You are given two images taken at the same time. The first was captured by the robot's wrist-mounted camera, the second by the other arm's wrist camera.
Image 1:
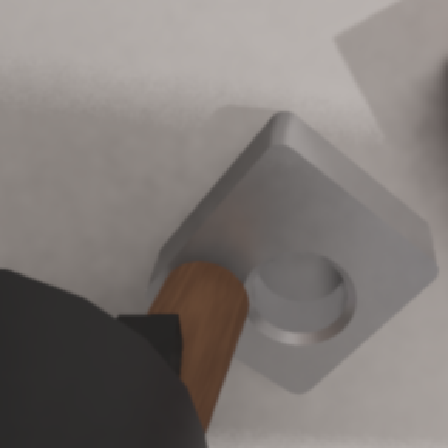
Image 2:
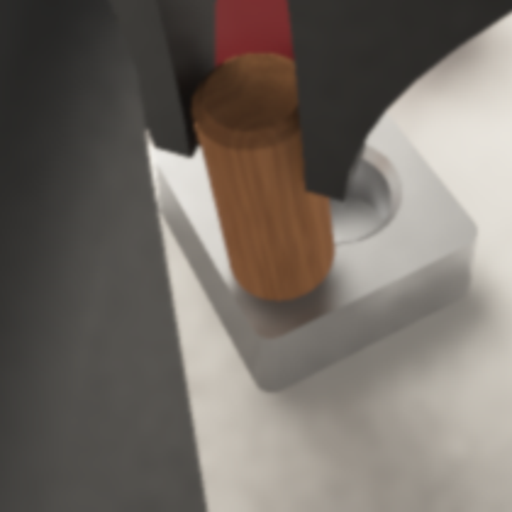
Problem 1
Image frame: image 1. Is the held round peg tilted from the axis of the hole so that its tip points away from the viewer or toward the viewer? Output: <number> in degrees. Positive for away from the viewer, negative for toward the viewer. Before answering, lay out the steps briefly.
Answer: If it were straight, the held round peg would be seen about 36° from end-on
It's seen about 34° from end-on
Its back end leans 36 - 34 = 2° toward the viewer, so its tip points away from the viewer
Answer: 2
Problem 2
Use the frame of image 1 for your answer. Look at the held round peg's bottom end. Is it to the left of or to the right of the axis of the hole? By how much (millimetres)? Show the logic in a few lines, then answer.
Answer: Tip at [207, 295], hole at [299, 300]
Gap along the axis ≈ 2.4 mm
Pushed straight in, it lands at [209, 288]
Its miss has a component of 91.0 px to the left
Scale that way ≈ 5.04 px/mm
Offset = 91.0 / 5.04 = 18.1 mm
Answer: Left, 18.1 mm
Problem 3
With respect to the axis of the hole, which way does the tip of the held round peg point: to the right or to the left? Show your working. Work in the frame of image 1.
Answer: Tip at [207, 295]
10 mm back along its center line: [195, 323]
If it were straight, that would be at [200, 326]
The difference has a component of 5.6 px to the left
At about 5.46 px/mm, that's 5.6 / 5.46 = 1.0 mm
Its back end leans asin(1.0 / 10) = 6° that way, so its tip points to the right
Answer: Right
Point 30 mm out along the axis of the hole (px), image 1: [293, 401]
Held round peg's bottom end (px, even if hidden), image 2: [282, 257]
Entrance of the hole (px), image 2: [336, 189]
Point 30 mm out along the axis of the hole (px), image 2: [339, 65]
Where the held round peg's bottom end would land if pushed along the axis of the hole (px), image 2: [282, 266]
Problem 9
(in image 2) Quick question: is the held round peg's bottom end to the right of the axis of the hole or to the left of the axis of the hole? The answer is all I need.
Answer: Left
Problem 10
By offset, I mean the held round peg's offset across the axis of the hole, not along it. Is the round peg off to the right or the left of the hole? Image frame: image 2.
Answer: It's off to the left.
